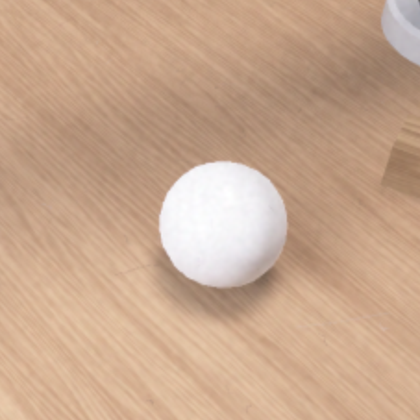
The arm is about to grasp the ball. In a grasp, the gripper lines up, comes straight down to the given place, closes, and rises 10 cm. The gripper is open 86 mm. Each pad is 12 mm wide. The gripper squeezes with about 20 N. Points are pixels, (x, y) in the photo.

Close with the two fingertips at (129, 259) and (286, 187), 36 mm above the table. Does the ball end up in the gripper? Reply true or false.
true
